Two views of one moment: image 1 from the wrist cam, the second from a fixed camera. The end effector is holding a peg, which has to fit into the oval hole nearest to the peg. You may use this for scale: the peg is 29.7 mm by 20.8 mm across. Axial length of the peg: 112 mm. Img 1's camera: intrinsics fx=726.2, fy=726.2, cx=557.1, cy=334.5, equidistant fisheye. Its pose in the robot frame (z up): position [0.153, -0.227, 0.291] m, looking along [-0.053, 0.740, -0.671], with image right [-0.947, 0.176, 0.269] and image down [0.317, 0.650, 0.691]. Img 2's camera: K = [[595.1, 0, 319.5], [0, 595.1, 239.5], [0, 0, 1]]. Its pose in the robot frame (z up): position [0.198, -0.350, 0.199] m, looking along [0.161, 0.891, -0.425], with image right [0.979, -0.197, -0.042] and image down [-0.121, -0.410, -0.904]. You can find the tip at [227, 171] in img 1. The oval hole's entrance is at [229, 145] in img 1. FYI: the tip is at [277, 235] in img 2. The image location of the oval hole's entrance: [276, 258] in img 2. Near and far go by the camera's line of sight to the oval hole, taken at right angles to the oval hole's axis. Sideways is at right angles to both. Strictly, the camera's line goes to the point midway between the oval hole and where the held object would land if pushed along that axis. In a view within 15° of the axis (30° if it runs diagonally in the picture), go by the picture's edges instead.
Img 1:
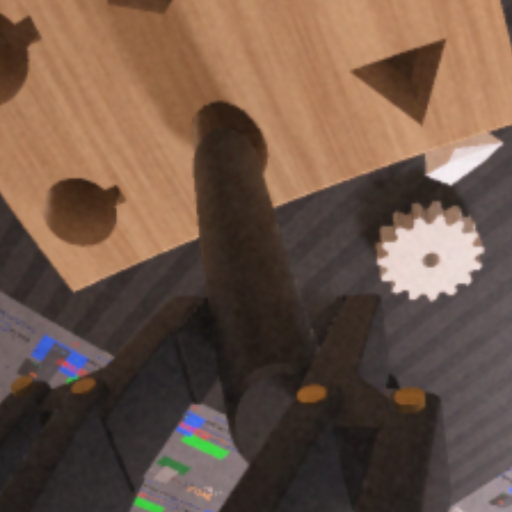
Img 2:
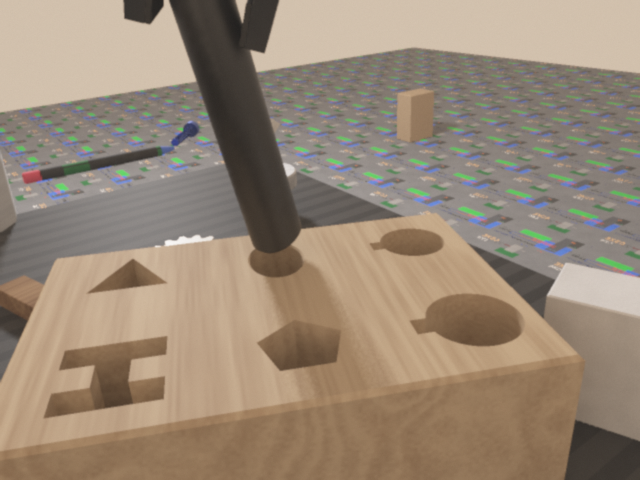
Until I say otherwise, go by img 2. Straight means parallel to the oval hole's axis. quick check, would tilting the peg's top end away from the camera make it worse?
no

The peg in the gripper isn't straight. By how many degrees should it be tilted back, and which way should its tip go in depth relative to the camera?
3°, tip toward the camera

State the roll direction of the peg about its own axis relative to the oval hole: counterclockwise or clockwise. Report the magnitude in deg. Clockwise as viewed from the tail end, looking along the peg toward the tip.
13° clockwise
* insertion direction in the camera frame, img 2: [0.04, 0.90, 0.43]
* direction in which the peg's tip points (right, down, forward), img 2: [0.23, 0.85, 0.48]
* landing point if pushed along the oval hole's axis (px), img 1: [229, 157]

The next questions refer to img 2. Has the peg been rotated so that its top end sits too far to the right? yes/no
no

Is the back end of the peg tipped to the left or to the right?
left
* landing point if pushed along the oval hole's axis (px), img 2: [278, 254]

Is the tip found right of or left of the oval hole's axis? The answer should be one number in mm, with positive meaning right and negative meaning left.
1.3

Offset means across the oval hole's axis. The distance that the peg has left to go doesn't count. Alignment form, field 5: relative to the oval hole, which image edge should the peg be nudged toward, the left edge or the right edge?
Left edge
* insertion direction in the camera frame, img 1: [-0.27, -0.69, 0.67]
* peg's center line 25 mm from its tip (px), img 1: [234, 209]
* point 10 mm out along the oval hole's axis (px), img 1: [226, 161]
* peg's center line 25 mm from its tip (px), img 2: [260, 180]

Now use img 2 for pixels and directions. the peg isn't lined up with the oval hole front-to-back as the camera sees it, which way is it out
back, away from the camera

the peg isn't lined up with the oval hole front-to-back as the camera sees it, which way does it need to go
forward, toward the camera

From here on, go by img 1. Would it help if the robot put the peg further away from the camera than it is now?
No

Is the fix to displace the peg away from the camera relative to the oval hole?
No
